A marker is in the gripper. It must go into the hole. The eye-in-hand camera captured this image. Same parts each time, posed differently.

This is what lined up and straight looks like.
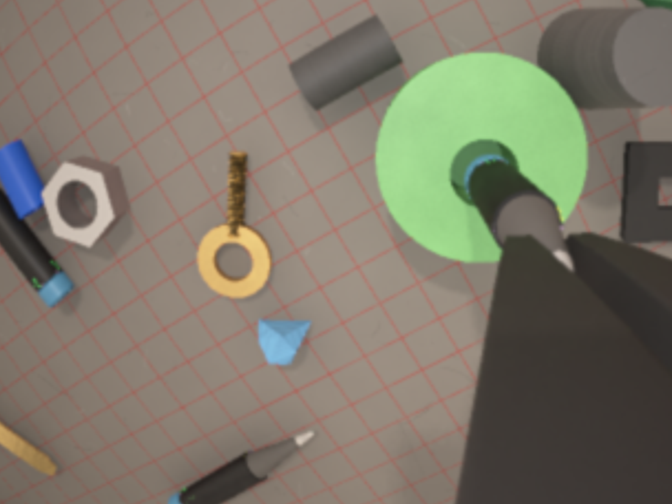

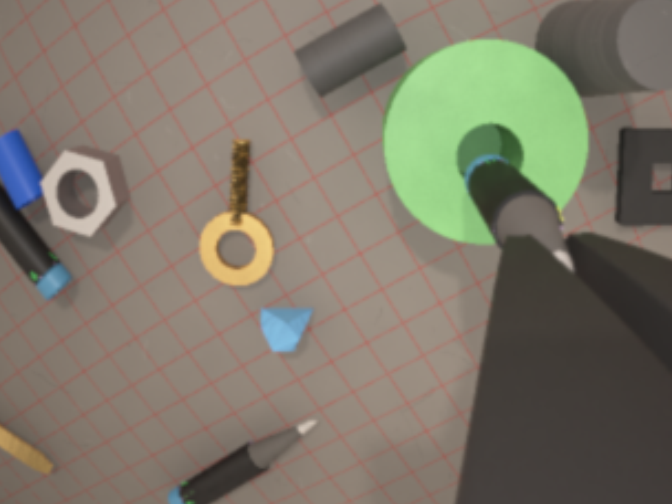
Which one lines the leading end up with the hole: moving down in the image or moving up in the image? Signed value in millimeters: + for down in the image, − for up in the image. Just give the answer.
-5

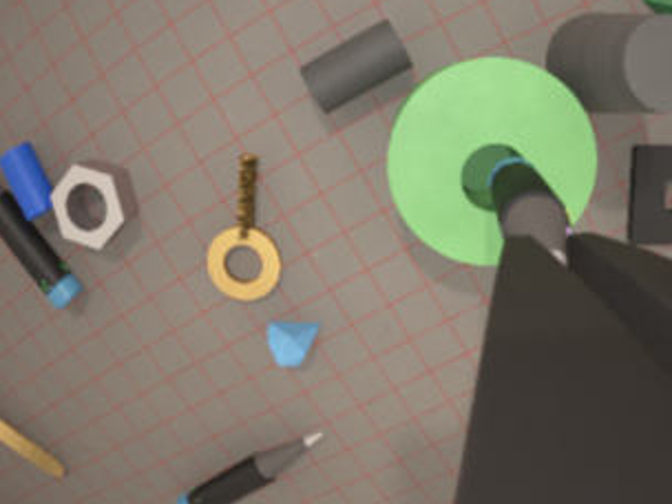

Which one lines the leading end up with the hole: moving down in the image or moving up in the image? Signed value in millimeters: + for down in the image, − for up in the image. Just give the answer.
1

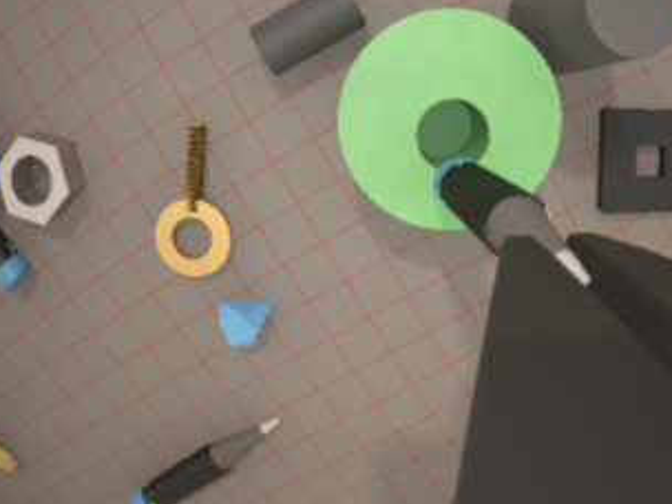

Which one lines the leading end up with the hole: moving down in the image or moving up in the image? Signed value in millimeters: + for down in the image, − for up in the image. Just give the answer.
-15
